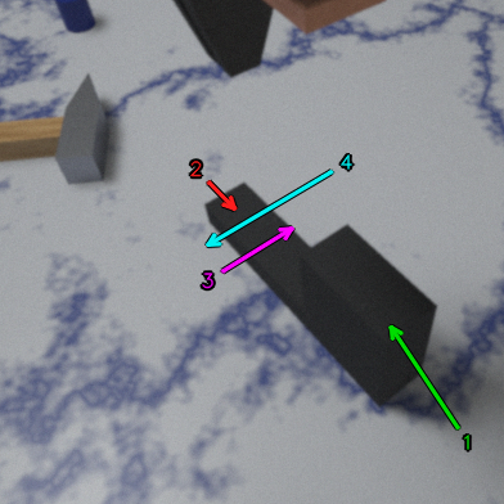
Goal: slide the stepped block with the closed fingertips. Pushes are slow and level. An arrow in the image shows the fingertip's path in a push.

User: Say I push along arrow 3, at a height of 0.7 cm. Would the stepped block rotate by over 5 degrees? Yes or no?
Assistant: Yes
